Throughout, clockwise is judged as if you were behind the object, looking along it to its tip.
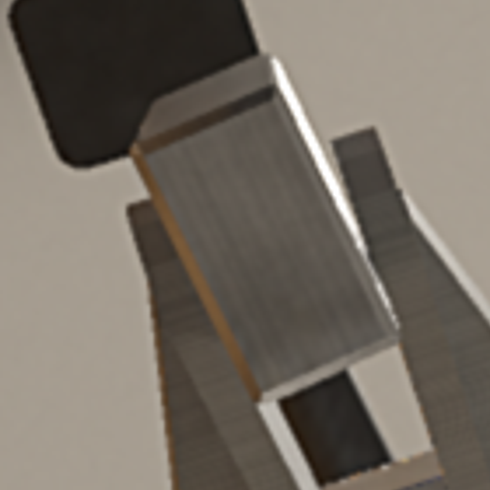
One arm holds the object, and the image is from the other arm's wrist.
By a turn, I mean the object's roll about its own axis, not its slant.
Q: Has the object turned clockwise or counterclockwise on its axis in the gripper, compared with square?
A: Clockwise
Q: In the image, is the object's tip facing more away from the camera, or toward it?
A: Toward
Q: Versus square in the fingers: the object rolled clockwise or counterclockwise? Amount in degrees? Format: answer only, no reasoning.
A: 6° clockwise
